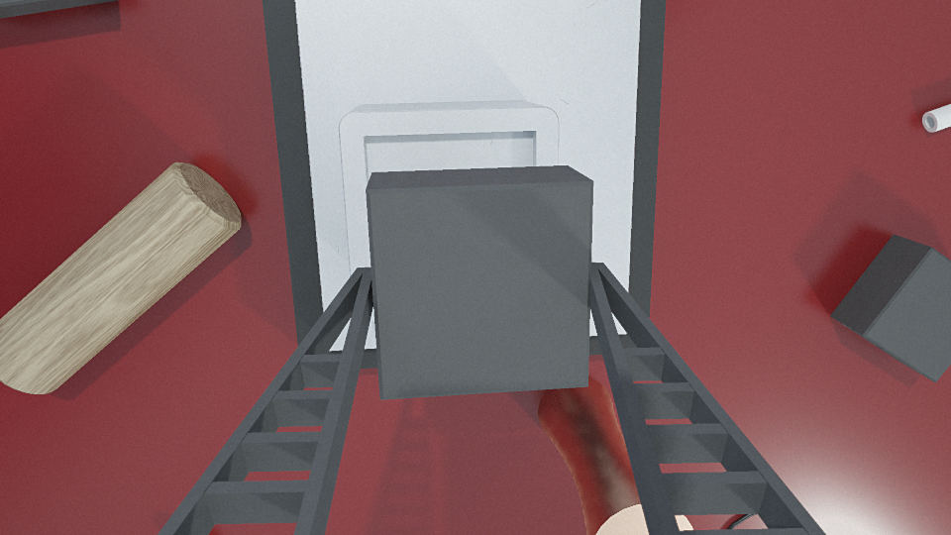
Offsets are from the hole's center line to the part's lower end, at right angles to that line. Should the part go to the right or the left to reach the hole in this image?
The left
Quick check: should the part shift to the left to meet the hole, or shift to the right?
It should shift to the left.
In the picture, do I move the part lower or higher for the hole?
Move it higher in the picture.
